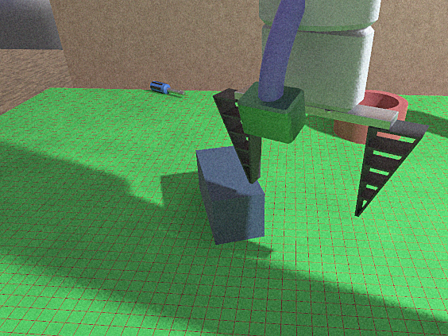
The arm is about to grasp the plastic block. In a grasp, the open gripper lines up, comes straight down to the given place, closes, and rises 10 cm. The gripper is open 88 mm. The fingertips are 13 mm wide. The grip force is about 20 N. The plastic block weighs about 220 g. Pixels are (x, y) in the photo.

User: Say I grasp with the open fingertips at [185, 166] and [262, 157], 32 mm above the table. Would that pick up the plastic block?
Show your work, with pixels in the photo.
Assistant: Way in: clear.
The fingers overlap it by 18 mm from their tips.
Width at the pads: 48 mm
Once gripped, the pads press on it head-on.
Weight: about 220 g
Center of mass: [227, 190], 51 mm horizontally from the middle of where it's gripped
The pads can hold that.
Answer: Yes.
